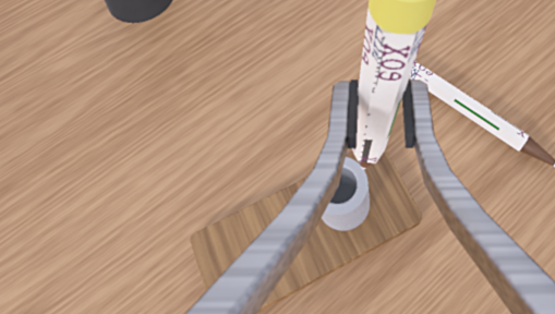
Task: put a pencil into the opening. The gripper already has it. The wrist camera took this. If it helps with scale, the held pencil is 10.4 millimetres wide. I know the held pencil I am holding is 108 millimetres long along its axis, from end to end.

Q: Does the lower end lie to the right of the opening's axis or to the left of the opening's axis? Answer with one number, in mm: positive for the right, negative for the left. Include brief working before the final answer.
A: Lower end at [363, 168], opening at [338, 184]
Gap along the axis ≈ 25.3 mm
Pushed straight in, it lands at [365, 187]
Its miss has a component of 26.3 px to the right
Scale that way ≈ 2.51 px/mm
Offset = 26.3 / 2.51 = 10.5 mm
Final answer: 10.5
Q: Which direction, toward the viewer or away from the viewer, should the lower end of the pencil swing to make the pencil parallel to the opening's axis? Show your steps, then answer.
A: Lower end at [363, 168]
50 mm back along its center line: [375, 115]
If it were straight, that would be at [356, 107]
The difference has a component of 11.3 px toward the viewer
At about 3.57 px/mm, that's 11.3 / 3.57 = 3.2 mm
Its top leans asin(3.2 / 50) = 4° that way, so its lower end points away from the viewer
Final answer: Toward
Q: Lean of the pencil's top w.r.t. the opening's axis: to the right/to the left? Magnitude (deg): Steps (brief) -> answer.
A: Lower end at [363, 168]
50 mm back along its center line: [375, 115]
If it were straight, that would be at [356, 107]
The difference has a component of 16.6 px to the right
At about 3.91 px/mm, that's 16.6 / 3.91 = 4.2 mm
Its top leans asin(4.2 / 50) = 5° that way, so its lower end points to the left
Final answer: Right, 5°
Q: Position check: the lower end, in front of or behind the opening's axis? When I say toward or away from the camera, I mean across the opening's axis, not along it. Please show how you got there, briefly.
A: Lower end at [363, 168], opening at [338, 184]
Gap along the axis ≈ 25.3 mm
Pushed straight in, it lands at [365, 187]
Its miss has a component of 9.3 px toward the viewer
Scale that way ≈ 2.46 px/mm
Offset = 9.3 / 2.46 = 3.8 mm
Final answer: In front
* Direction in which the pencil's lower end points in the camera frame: [-0.08, 0.43, 0.90]
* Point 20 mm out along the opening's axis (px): [333, 169]
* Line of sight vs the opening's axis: 17°
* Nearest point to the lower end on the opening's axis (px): [332, 164]
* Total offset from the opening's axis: 11.1 mm
